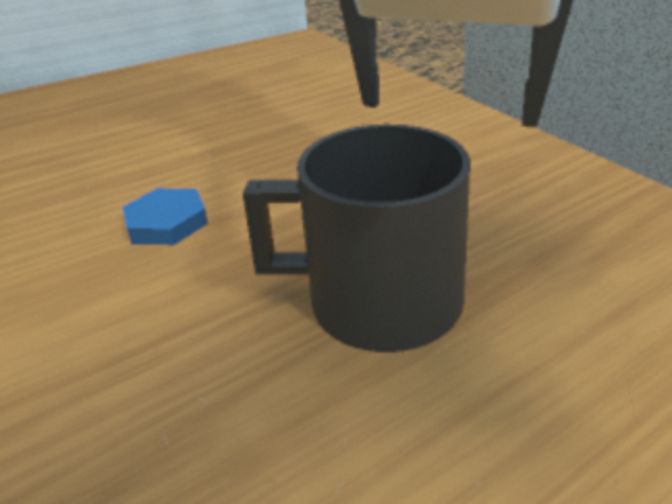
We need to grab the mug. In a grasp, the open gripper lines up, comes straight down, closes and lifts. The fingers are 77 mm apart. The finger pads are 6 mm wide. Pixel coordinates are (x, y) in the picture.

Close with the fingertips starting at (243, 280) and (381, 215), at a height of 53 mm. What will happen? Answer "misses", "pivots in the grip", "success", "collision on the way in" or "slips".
success
